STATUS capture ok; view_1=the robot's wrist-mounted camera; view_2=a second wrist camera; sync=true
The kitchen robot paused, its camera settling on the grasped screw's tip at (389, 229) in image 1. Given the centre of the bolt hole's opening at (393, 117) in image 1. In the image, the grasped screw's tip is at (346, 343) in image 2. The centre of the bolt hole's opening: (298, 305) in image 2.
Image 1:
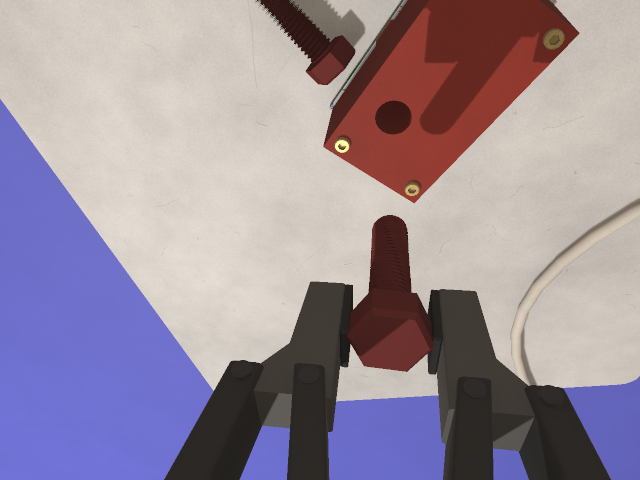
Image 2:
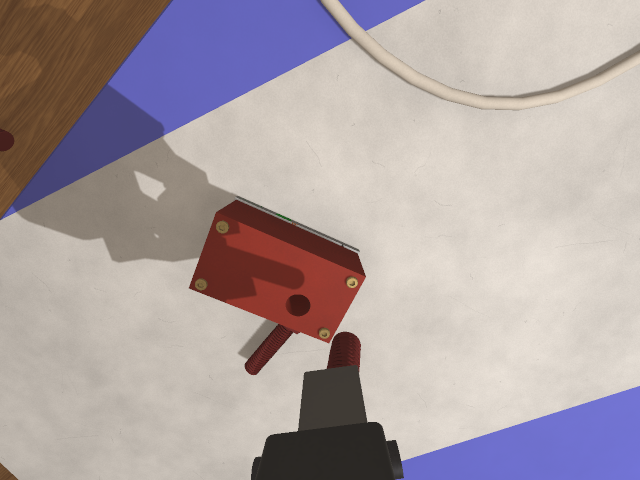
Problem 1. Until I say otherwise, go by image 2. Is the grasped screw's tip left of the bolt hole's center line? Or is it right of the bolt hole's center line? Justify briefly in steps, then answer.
Leading end at (346, 343), bolt hole at (298, 305)
Gap along the axis ≈ 37.3 mm
Pushed straight in, it lands at (340, 298)
Its miss has a component of 42.3 px right
Scale that way ≈ 1.87 px/mm
Offset = 42.3 / 1.87 = 22.6 mm
So: Right
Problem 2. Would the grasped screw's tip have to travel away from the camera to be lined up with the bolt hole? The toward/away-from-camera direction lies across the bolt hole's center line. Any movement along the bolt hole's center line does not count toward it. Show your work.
Image 2: leading end at (346, 343), bolt hole at (298, 305)
Image 1: leading end at (389, 229), bolt hole at (393, 117)
Let g be the gap along the axis, d the offset away from image 2's camera, and s the offset to the right in image 2
s ≈ 22.6 mm
In image 2 it looks 12.4 mm out along the axis: 0.51 g + 0.85 d - 0.12 s = 12.4
In image 1 it looks -0.2 mm across the axis (right is positive): -0.98 d - 0.2 s = -0.2
Solving: g = 37.0 mm, d = -4.4 mm
So: Yes
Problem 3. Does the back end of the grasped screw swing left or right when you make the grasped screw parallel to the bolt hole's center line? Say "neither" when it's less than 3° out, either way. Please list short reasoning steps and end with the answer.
Leading end at (346, 343)
10 mm back along its center line: (344, 360)
If it were straight, that would be at (348, 360)
The difference has a component of 4.4 px left
At about 2.65 px/mm, that's 4.4 / 2.65 = 1.7 mm
Its back end leans asin(1.7 / 10) = 10° that way, so its leading end points right
So: Right
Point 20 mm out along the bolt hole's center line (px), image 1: (392, 144)
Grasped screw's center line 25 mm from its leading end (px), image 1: (389, 270)
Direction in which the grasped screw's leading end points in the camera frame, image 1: [0.12, -0.50, 0.86]
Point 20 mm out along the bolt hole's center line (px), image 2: (294, 327)
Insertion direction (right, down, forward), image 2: [0.00, -0.30, 0.95]
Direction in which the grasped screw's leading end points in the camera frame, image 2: [0.17, -0.31, 0.94]
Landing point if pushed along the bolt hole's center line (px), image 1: (391, 171)
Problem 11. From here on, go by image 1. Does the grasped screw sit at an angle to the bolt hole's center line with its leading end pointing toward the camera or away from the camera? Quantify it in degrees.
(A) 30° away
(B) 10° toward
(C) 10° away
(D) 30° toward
C
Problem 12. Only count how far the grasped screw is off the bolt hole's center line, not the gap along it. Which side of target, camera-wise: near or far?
Far.
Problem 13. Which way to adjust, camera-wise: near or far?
Near.
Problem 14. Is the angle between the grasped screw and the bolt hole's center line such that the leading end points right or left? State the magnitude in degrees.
Left, 1°
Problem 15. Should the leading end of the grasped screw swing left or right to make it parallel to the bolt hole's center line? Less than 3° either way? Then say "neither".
neither
